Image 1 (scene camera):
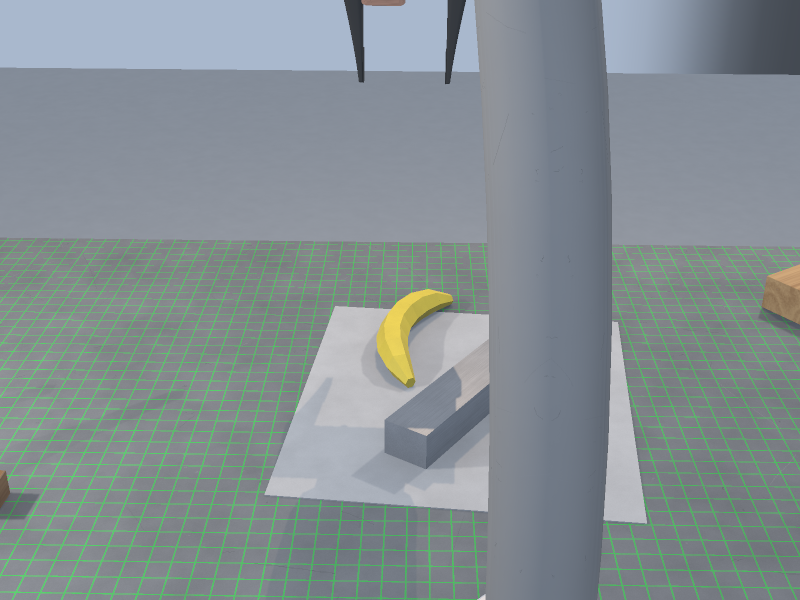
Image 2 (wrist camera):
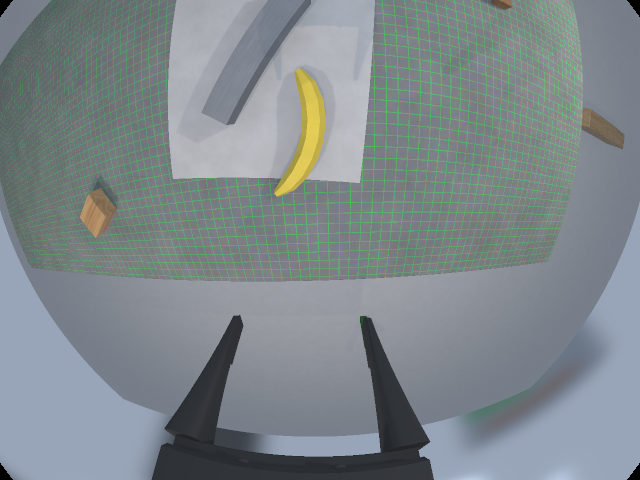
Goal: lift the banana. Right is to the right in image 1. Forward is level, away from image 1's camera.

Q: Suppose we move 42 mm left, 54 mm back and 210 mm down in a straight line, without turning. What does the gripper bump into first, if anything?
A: The banana
